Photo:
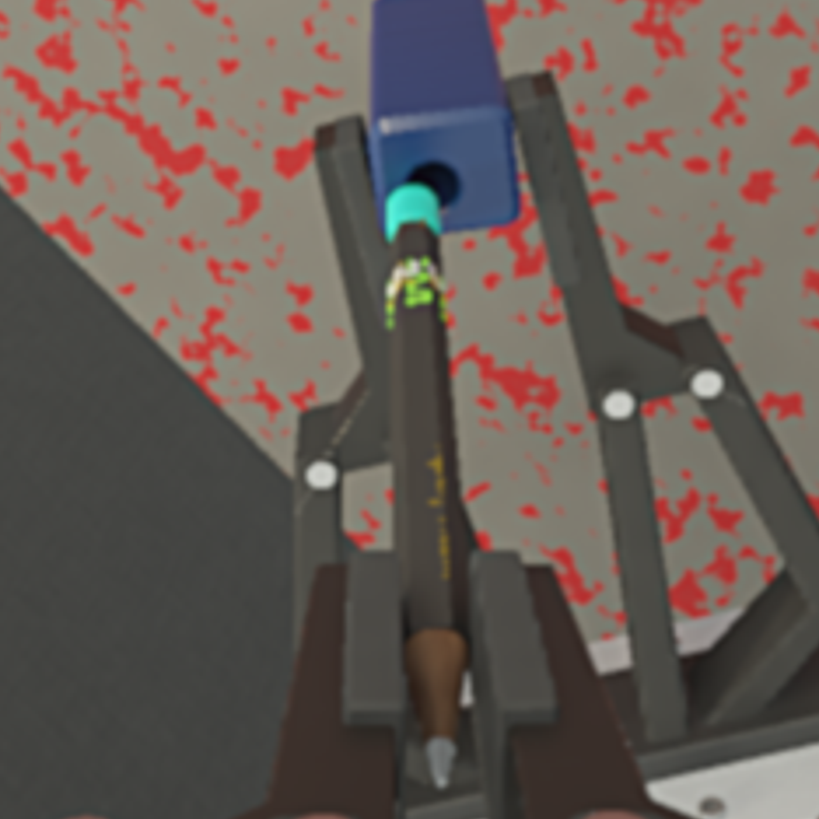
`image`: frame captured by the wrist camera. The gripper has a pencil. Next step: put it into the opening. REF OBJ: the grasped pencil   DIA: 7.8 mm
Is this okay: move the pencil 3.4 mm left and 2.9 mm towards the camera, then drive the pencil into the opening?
No. That move goes the wrong way. Shift the pencil 3.4 mm right and 2.9 mm towards the camera. Then slide it straight in.
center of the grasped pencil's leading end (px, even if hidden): (412, 206)
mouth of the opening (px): (433, 187)
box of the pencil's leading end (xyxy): [394, 189, 431, 223]
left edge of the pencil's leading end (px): (394, 208)
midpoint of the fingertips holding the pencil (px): (434, 623)
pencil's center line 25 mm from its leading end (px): (416, 281)
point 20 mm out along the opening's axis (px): (437, 244)
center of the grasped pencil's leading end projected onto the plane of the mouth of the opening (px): (412, 206)
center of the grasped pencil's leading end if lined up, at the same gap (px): (433, 188)
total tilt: 0 degrees
